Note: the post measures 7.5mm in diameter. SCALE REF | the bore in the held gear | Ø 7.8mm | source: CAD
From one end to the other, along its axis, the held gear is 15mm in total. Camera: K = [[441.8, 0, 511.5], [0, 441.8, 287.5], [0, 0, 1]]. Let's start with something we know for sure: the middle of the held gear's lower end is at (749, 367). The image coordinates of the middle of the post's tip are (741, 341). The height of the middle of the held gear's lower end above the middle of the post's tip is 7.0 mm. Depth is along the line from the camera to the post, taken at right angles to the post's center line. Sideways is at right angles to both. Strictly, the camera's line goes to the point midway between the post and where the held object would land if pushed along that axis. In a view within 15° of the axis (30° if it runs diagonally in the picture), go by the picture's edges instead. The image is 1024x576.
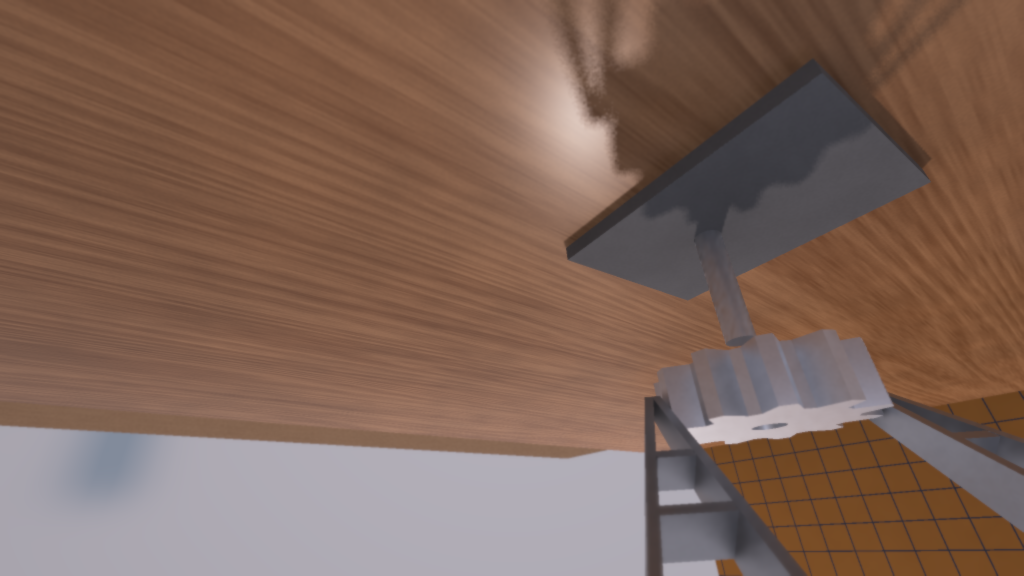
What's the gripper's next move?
It's lined up and straight, so push it straight on.

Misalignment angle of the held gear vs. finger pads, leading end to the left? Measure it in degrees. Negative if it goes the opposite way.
0
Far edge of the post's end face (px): (742, 345)
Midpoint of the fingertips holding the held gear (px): (753, 399)
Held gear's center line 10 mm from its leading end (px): (763, 407)
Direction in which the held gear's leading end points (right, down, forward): [-0.06, -0.87, 0.48]
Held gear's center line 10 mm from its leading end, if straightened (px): (763, 407)
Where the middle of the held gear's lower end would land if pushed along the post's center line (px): (741, 341)
